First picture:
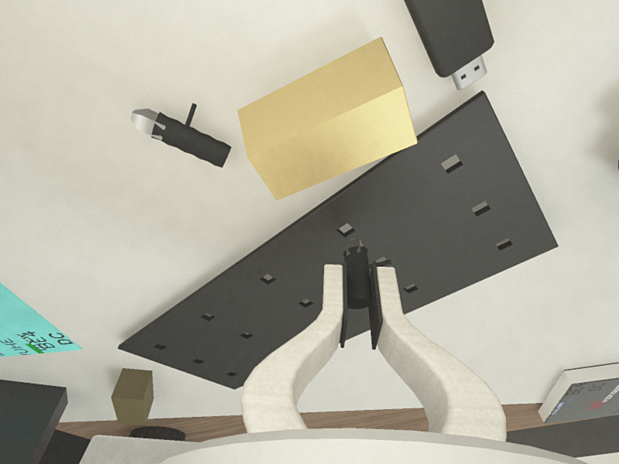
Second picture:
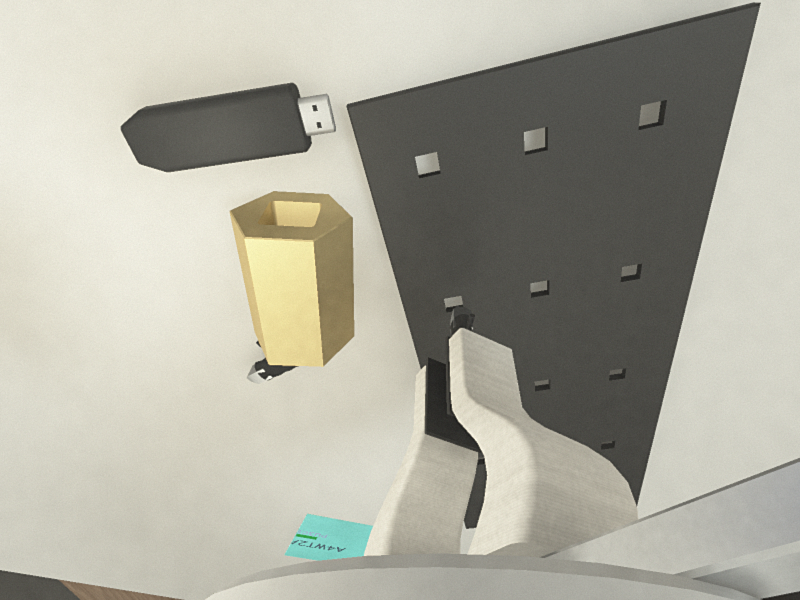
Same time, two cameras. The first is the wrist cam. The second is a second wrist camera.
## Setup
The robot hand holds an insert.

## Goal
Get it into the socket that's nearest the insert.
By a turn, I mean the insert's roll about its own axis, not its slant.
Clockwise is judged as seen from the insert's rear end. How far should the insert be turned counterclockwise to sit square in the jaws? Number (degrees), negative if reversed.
-22
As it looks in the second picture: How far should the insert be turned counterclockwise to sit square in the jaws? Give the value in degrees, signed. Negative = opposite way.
-22
